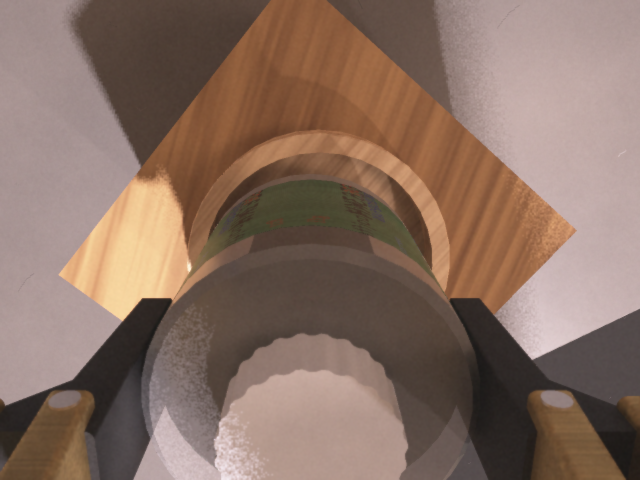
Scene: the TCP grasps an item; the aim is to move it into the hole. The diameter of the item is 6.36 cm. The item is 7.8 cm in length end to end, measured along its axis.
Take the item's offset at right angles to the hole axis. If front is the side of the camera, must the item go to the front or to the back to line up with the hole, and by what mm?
To the front, 3 mm.
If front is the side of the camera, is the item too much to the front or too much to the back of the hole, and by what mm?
Too much to the back, 3 mm.
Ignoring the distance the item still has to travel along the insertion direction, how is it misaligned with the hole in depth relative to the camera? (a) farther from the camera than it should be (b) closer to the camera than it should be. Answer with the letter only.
a
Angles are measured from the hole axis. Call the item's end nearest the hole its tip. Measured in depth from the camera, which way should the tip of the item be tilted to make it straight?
Away from the camera
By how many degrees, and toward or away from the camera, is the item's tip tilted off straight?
2 degrees, toward the camera.
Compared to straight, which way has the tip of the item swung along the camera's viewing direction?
Toward the camera
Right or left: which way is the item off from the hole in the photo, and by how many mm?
Left, 3 mm
